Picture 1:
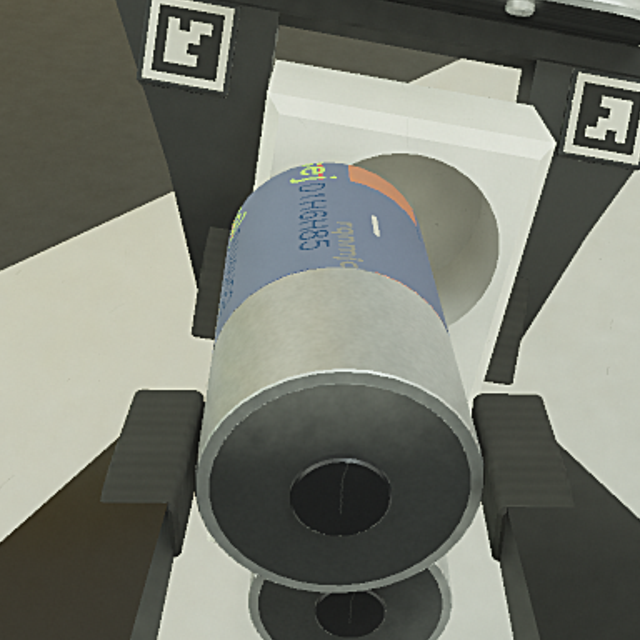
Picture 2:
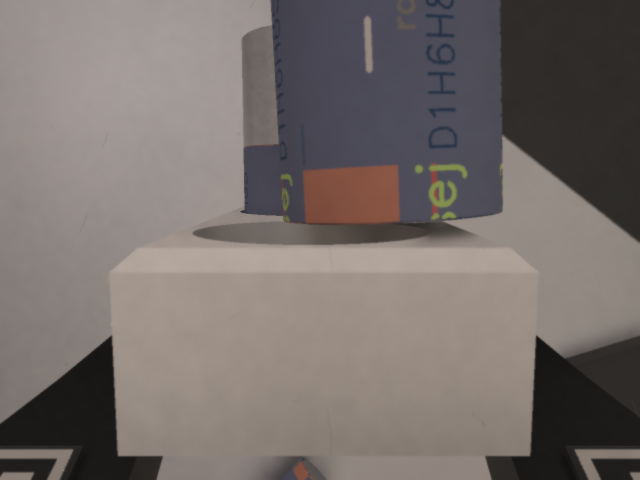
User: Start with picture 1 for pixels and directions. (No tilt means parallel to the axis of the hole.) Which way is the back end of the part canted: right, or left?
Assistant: It's canted right.
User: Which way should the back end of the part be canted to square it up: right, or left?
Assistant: It should be canted left.
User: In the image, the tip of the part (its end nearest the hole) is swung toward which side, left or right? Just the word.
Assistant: left
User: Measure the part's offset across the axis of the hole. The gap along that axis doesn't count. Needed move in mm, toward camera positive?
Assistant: -1.0 mm
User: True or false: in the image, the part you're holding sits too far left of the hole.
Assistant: True
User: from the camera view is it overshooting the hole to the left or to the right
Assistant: to the left
